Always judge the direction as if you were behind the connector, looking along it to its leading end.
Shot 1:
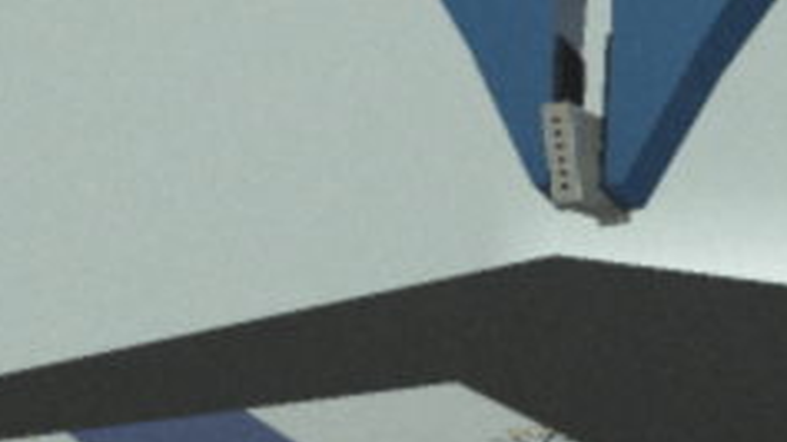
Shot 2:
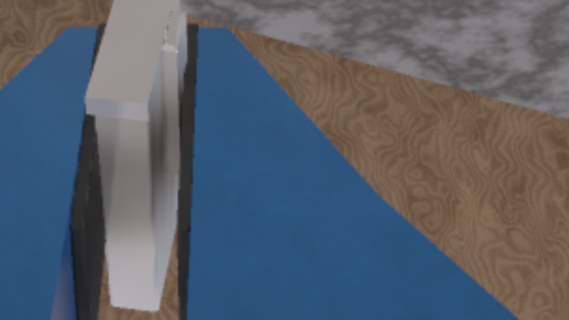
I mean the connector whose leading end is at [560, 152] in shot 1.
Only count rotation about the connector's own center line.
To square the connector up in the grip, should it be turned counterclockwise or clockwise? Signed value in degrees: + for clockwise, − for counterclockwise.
-8.2
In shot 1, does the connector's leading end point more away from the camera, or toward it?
Toward
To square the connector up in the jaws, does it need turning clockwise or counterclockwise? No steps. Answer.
Counterclockwise
